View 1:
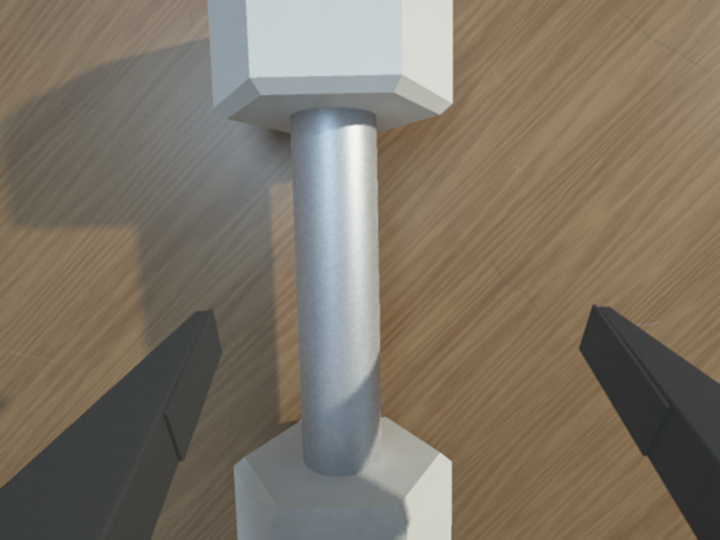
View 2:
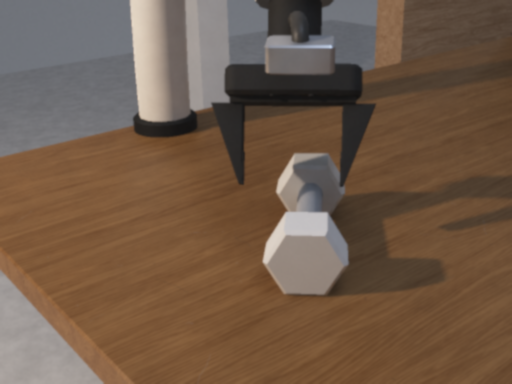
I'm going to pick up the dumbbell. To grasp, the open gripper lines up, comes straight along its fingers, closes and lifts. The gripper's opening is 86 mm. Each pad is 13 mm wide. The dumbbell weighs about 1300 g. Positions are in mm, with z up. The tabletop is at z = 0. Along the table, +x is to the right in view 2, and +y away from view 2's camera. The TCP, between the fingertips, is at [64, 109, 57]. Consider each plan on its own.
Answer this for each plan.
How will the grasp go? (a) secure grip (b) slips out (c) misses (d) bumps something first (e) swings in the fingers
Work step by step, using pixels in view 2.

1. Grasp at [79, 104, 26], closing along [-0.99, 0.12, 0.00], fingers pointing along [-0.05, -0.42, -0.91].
Open fingertips: [261, 218] and [356, 220]
Their height above the table: 26 mm
Way in: clear.
The fingers overlap it by 20 mm from their tips.
Width at the pads: 23 mm
Once gripped, the pads press on it head-on.
Weight: about 1300 g
Center of mass: [308, 216]
The pads can hold that.
Answer: a

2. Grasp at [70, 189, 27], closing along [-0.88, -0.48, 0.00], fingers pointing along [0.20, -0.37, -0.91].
Open fingertips: [256, 190] and [328, 173]
Their height above the table: 27 mm
Way in: clear.
The fingers overlap it by 22 mm from their tips.
They meet a corner or a slope.
That's too steep for friction to hold.
Answer: b
